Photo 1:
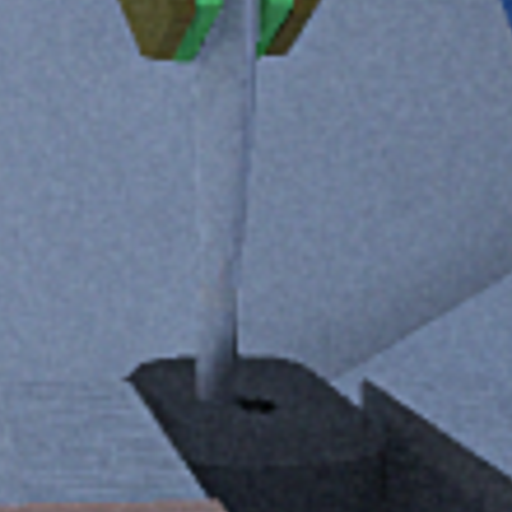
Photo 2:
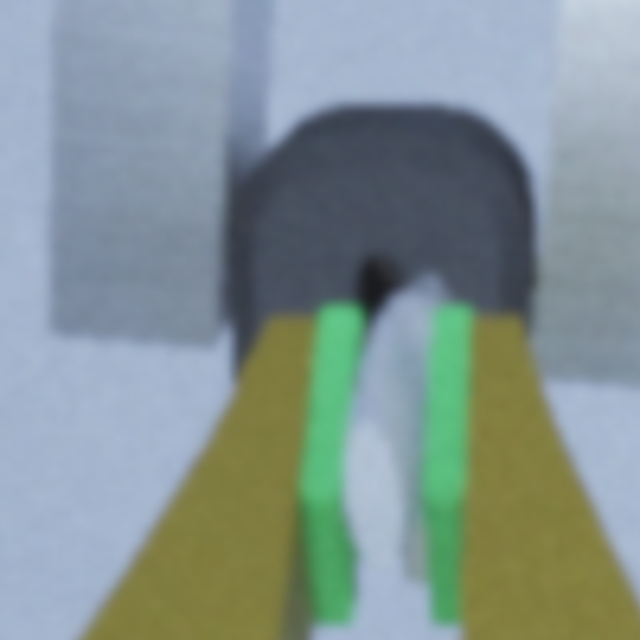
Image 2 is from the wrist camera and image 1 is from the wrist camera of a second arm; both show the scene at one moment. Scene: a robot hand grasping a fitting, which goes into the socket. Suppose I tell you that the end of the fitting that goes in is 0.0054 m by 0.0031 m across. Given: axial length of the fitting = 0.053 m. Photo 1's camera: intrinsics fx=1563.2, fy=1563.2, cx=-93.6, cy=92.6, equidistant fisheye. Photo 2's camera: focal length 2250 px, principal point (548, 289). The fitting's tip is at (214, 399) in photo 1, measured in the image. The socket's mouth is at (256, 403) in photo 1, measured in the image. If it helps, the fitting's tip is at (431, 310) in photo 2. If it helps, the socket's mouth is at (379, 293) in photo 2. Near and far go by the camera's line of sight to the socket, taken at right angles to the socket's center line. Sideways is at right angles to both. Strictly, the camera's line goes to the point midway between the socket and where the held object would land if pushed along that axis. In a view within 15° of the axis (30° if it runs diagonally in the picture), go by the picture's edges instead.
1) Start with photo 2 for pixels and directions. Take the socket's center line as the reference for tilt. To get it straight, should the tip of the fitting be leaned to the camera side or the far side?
Lean it 5° to the camera side.

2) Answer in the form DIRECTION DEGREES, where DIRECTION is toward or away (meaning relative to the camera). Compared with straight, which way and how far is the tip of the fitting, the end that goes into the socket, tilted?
away 5

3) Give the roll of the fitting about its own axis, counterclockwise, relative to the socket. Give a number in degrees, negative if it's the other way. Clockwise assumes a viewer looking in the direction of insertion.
7

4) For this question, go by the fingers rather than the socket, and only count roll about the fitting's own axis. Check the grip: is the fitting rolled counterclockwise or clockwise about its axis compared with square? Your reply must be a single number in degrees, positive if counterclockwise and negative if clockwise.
7
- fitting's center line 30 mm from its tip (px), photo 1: (224, 68)
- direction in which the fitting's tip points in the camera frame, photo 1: [0.02, 0.99, 0.17]
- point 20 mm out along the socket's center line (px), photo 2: (347, 371)
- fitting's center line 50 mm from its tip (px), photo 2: (378, 482)
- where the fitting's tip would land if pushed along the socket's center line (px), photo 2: (431, 309)
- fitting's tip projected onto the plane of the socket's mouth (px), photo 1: (214, 402)

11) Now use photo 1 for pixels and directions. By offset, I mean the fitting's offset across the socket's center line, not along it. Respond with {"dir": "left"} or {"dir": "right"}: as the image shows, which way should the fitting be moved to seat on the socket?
{"dir": "right"}

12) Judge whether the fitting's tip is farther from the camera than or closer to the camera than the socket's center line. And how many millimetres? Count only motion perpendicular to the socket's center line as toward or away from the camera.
0.0 mm
